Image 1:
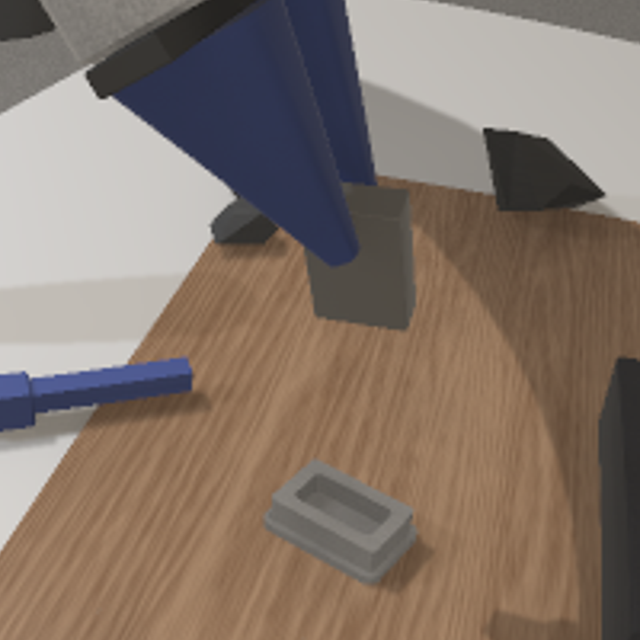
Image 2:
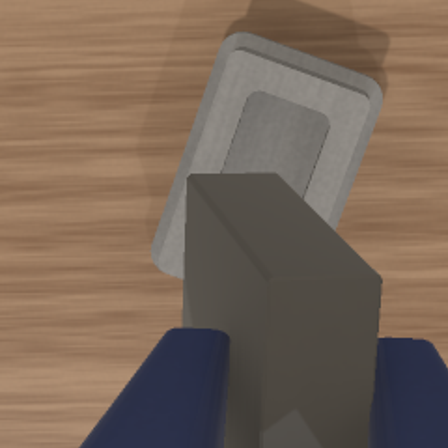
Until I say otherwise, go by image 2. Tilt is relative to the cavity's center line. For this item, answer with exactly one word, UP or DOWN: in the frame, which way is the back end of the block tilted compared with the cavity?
DOWN

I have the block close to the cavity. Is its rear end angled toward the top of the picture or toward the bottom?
Bottom

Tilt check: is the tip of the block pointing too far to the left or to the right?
left

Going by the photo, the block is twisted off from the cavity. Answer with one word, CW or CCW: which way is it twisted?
CCW

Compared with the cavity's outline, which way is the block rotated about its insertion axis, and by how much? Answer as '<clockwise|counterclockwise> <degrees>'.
counterclockwise 17

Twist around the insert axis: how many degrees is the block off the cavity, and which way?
17°, counterclockwise
